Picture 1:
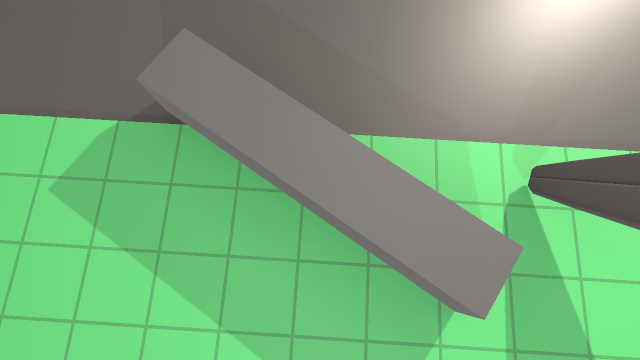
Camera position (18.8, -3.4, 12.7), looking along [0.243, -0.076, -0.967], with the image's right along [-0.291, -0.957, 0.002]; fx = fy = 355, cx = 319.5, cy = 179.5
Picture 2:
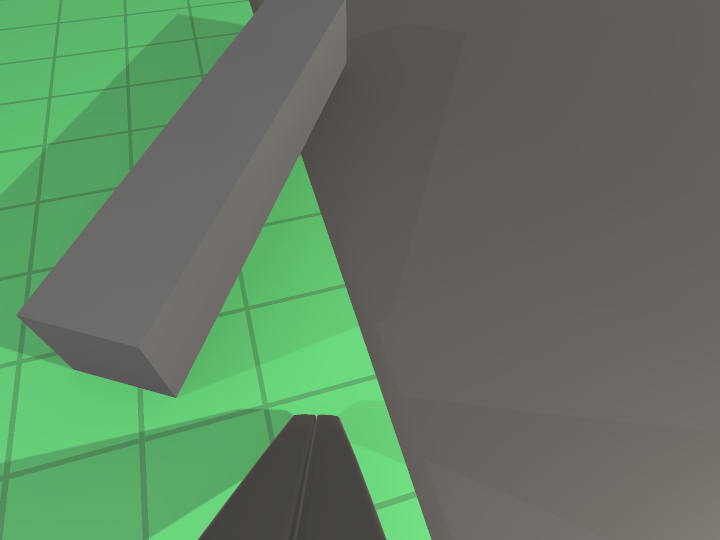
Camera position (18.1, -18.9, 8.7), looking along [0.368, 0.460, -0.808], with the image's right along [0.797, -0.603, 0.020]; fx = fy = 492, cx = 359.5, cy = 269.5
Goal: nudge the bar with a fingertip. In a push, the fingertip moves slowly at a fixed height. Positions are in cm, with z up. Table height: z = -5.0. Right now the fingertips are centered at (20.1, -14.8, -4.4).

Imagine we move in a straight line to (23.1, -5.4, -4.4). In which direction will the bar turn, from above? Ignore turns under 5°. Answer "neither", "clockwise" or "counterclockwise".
clockwise
